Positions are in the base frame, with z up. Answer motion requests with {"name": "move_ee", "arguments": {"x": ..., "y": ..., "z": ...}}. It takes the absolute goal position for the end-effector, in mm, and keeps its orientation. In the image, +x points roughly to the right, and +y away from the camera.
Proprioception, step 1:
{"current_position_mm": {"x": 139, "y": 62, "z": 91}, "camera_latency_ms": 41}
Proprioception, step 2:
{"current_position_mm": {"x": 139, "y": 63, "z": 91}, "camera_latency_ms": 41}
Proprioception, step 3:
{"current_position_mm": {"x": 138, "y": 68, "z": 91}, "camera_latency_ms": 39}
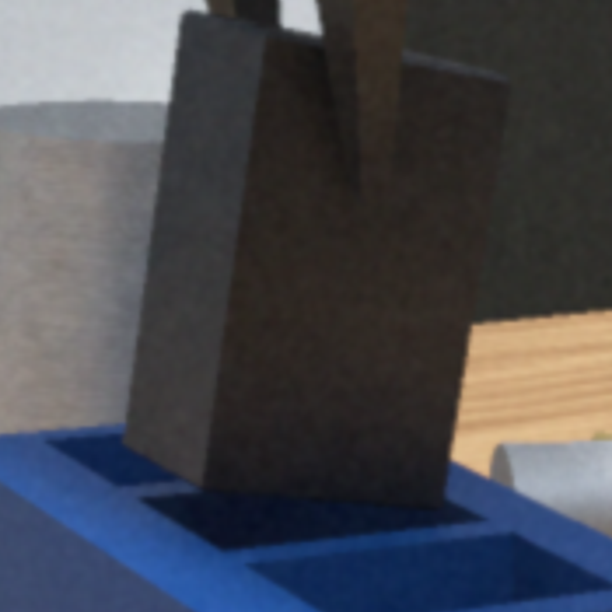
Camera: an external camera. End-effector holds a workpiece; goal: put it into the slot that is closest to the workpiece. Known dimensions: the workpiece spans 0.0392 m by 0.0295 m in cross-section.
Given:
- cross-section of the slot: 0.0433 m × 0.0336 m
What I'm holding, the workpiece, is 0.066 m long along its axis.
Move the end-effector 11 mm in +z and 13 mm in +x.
{"name": "move_ee", "arguments": {"x": 151, "y": 68, "z": 102}}
